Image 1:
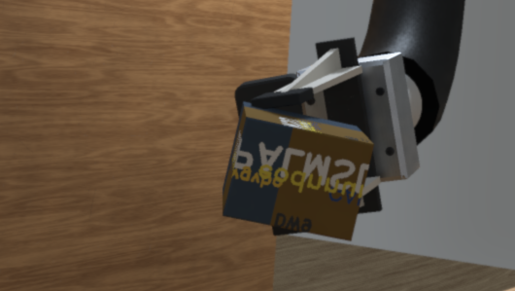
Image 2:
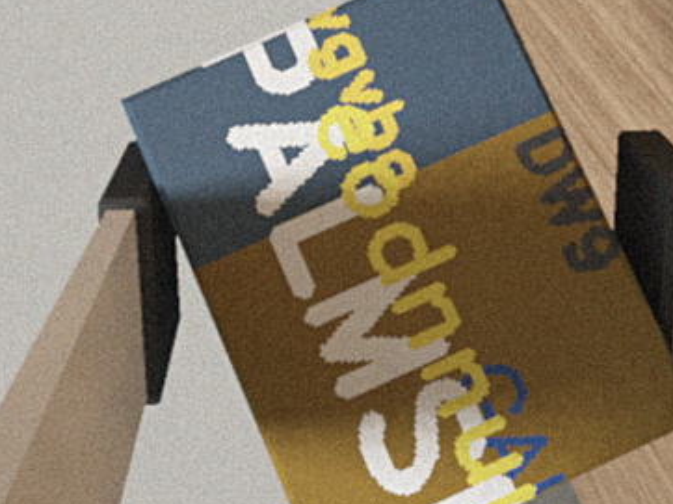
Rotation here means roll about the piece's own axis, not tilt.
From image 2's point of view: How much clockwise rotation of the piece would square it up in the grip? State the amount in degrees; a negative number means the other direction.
22.6

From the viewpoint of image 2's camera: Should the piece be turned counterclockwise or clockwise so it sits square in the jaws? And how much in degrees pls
22.6 degrees clockwise

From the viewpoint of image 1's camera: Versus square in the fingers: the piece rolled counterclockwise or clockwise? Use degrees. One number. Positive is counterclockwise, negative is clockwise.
-22.6
